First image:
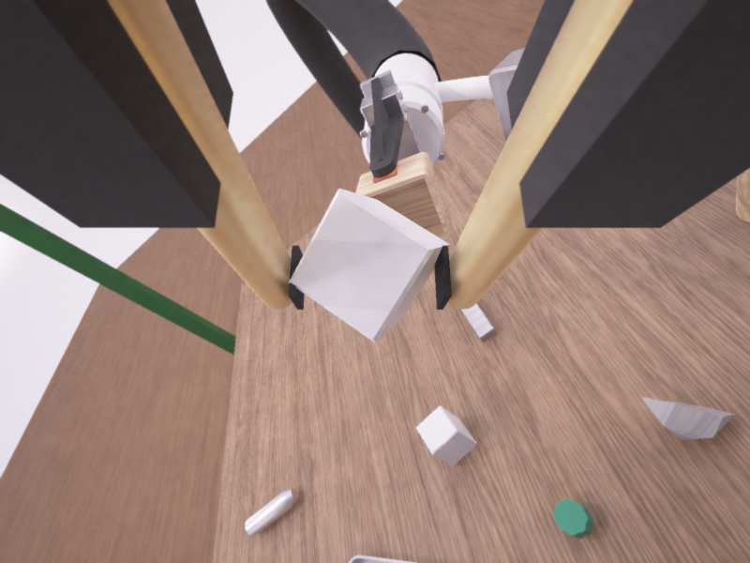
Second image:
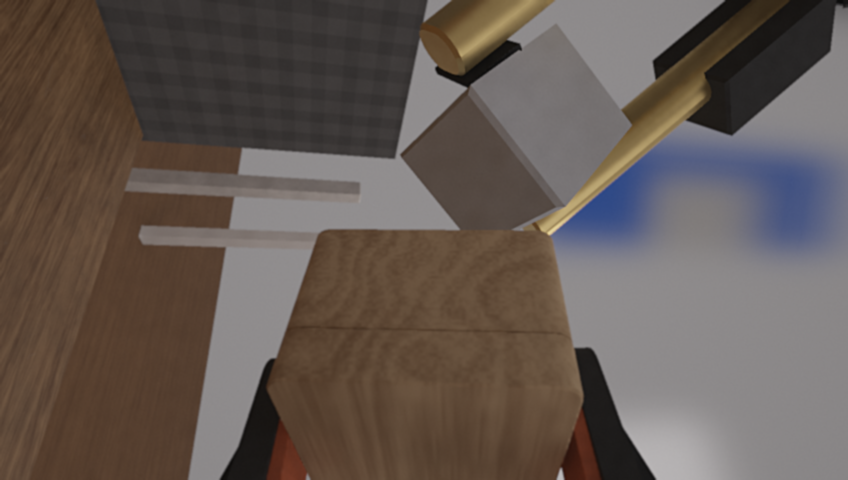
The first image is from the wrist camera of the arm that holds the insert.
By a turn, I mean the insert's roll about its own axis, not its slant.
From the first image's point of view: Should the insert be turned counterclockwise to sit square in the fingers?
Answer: yes
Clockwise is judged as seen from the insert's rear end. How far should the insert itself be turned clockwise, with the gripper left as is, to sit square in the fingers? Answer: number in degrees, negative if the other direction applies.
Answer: -31
